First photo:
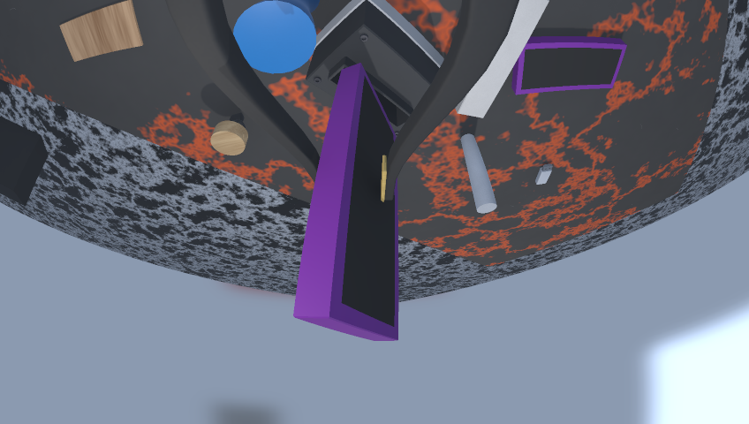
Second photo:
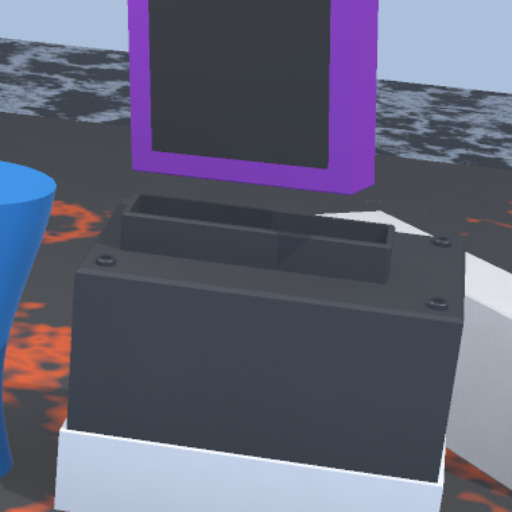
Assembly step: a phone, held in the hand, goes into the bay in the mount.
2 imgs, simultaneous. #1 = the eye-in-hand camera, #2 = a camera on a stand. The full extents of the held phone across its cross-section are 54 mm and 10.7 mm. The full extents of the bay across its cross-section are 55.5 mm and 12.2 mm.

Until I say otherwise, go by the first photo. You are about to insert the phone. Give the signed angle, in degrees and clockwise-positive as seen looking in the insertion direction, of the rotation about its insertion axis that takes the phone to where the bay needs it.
-23°
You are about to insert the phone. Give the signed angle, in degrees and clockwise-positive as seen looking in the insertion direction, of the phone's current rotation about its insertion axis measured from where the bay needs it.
+23°
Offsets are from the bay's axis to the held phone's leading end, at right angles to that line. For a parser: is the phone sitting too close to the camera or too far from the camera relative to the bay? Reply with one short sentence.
It is too close to the camera.
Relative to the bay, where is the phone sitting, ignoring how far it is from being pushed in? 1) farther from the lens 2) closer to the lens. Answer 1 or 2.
2
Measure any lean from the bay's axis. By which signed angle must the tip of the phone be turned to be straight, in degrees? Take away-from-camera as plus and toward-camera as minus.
-8°
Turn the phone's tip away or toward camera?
toward
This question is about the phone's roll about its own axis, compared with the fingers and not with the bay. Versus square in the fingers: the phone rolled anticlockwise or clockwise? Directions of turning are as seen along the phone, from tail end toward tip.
Anticlockwise
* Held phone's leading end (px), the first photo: (371, 104)
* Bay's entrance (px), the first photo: (373, 99)
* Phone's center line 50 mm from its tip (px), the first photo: (367, 172)
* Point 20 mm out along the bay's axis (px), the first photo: (373, 124)
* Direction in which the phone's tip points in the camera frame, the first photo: [0.03, -0.85, 0.53]
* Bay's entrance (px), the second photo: (259, 218)
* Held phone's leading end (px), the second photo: (249, 178)
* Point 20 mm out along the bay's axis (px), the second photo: (268, 129)
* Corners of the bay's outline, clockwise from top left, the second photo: (139, 194), (389, 225), (386, 244), (129, 211)
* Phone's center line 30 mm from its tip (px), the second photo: (249, 37)
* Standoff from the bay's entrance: 8.3 mm
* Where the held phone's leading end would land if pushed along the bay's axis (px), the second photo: (246, 214)
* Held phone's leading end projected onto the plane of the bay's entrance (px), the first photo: (371, 95)
